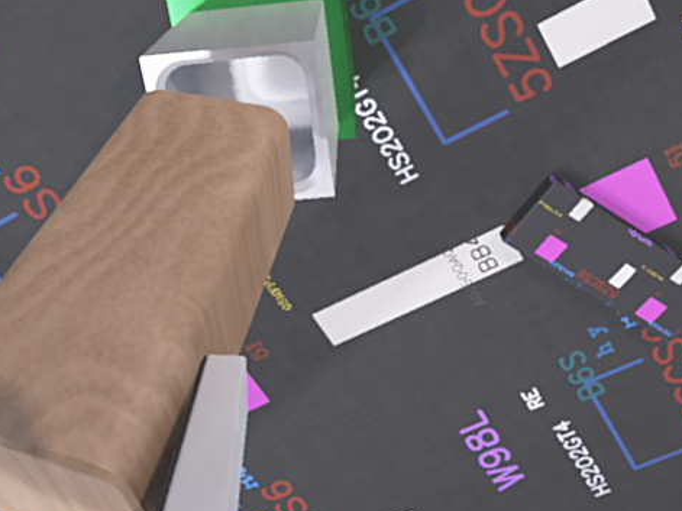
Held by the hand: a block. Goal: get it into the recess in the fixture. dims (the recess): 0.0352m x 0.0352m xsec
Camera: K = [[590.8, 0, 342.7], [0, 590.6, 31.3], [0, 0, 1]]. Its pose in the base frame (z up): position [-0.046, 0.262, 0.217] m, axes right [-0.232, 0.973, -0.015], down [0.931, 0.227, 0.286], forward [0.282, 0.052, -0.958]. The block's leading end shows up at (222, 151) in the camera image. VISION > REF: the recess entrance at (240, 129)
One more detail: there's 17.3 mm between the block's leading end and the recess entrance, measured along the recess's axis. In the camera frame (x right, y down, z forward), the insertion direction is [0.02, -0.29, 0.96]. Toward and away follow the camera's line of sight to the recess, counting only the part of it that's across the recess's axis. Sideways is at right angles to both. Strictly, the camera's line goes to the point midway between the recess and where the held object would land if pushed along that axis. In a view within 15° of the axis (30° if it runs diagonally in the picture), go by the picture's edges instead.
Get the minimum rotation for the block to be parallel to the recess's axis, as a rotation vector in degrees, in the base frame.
[-8, -20, 0]
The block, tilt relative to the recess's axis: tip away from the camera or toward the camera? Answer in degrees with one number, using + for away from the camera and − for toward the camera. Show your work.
If it were straight, the block would be seen about 30° from end-on
It's seen about 52° from end-on
Its rear end leans 52 - 30 = 22° away from the camera, so its tip points toward the camera
Answer: -22
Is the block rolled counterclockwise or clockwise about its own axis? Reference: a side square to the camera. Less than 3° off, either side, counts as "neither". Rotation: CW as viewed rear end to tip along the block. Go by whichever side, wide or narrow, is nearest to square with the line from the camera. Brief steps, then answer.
Across its tip, its midline runs from (157, 140) to (289, 162)
Square to the camera, that would run from (158, 118) to (284, 183)
So it's rolled about 27° counterclockwise
Answer: counterclockwise
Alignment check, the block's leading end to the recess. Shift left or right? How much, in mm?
right, 1.9 mm
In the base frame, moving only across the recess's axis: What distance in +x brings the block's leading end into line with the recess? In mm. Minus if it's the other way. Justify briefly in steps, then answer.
Move right ≈ 1.9 mm, along [0.18, 0.98, 0.00]
Move away from the camera ≈ 2.6 mm, along [0.98, -0.18, 0.00]
x: 1.9 × 0.18 + 2.6 × 0.98 = 2.9 mm
Answer: 2.9
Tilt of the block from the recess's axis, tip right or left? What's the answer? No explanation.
right
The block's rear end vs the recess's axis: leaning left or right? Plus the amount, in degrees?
left, 4°
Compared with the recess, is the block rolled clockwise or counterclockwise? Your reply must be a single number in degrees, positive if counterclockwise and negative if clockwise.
-8
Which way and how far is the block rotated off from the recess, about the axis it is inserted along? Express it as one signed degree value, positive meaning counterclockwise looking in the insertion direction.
-8°
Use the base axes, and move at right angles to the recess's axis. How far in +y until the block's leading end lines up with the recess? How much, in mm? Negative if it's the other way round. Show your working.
Move right ≈ 1.9 mm, along [0.18, 0.98, 0.00]
Move away from the camera ≈ 2.6 mm, along [0.98, -0.18, 0.00]
y: 1.9 × 0.98 + 2.6 × -0.18 = 1.4 mm
Answer: 1.4
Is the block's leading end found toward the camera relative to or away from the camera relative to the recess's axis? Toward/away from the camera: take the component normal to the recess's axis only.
toward
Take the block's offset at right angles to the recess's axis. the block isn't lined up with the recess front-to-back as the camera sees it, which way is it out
forward, toward the camera
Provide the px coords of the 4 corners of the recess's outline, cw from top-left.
(157, 69), (301, 55), (319, 185), (184, 197)
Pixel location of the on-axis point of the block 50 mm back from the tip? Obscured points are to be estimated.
(93, 387)
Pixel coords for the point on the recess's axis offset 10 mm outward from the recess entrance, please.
(232, 148)
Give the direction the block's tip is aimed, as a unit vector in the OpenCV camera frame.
[0.23, -0.56, 0.80]
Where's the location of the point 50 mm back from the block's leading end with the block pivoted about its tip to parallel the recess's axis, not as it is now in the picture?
(145, 324)
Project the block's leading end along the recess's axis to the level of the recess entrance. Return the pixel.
(236, 117)
